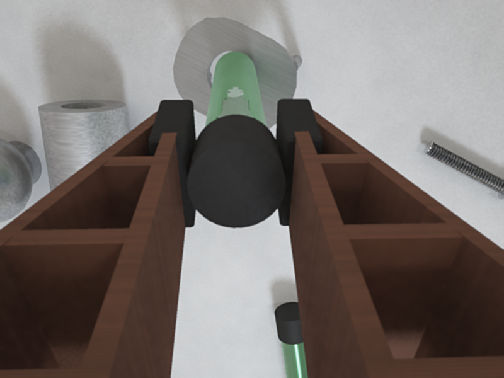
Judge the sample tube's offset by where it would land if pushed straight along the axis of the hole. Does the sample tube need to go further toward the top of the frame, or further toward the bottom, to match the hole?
Further toward the bottom
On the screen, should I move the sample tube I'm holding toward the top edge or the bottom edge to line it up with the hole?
bottom
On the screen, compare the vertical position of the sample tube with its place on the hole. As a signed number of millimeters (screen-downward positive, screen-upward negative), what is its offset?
-1.6 mm
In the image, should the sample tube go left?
Yes
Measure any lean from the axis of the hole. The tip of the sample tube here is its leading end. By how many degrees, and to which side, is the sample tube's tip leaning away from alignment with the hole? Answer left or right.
10.7 degrees, left
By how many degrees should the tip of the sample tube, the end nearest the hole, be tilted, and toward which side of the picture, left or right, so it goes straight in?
10.7° to the right
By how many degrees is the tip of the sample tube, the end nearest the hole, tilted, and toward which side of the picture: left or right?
10.7° to the left
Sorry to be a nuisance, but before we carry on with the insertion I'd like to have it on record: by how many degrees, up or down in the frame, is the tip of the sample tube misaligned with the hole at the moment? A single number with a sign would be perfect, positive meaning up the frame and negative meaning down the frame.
+7.9°
